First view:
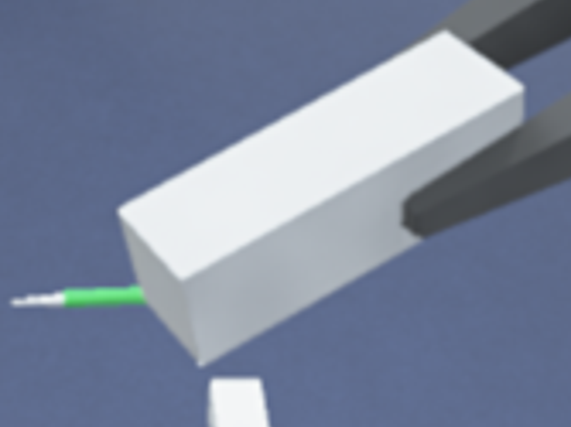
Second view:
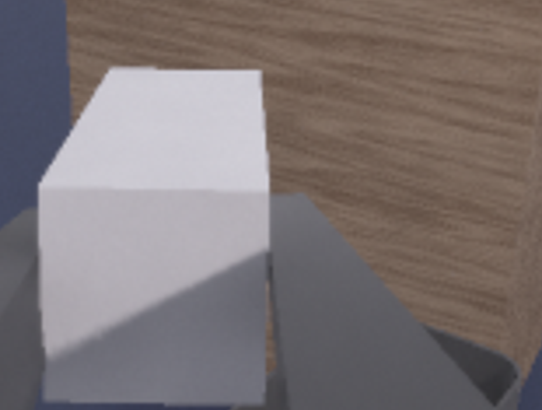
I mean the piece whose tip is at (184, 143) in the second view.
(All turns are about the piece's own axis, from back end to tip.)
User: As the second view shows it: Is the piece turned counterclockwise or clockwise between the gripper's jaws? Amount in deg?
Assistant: 4.2° clockwise

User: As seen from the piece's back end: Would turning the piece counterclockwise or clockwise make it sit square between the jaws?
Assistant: Counterclockwise

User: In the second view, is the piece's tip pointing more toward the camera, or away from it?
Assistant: Away

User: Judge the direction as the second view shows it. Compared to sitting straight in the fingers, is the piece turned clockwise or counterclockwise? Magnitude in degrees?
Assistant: 4.2° clockwise
